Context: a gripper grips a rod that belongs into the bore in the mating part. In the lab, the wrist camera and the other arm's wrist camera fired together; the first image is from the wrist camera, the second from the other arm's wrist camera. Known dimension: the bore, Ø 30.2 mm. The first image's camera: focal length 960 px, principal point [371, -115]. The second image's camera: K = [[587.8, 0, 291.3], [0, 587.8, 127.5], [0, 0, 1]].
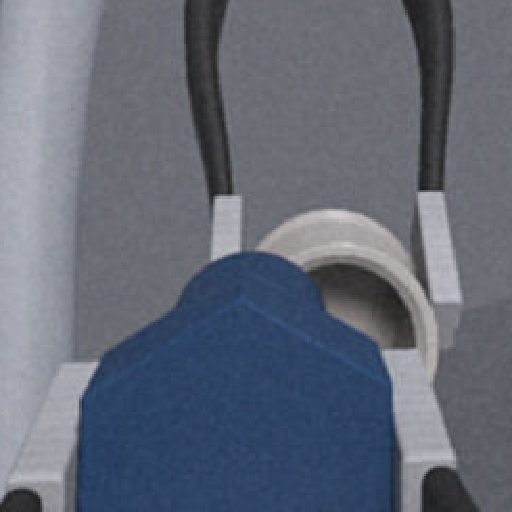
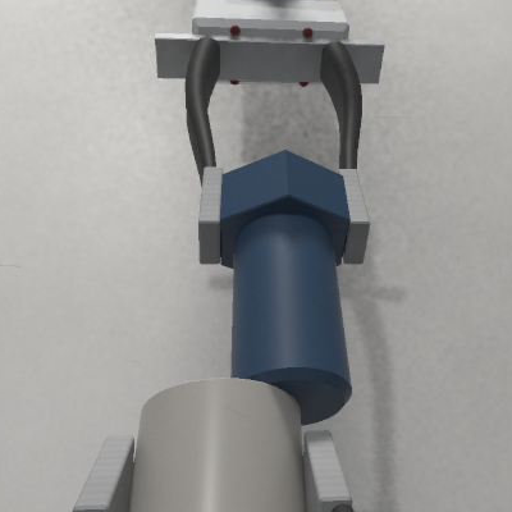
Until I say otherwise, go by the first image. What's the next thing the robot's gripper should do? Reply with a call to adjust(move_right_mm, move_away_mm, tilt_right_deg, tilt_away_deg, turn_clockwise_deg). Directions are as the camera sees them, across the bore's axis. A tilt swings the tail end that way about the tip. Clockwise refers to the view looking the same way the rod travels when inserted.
adjust(16.4, 5.5, 0, 0, 0)
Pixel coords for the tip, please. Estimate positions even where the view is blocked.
[249, 330]
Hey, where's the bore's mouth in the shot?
[338, 349]
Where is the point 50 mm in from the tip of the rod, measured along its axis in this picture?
[241, 436]
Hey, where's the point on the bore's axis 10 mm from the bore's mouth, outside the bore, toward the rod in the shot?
[342, 366]
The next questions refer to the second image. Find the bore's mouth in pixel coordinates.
[221, 414]
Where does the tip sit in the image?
[291, 404]
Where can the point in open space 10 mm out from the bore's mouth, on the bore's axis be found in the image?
[223, 373]
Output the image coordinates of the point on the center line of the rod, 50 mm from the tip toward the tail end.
[283, 238]
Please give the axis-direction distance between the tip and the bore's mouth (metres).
0.0001 m
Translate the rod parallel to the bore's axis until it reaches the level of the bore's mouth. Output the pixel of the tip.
[291, 405]
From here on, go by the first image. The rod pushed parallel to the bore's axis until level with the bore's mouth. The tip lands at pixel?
[249, 330]
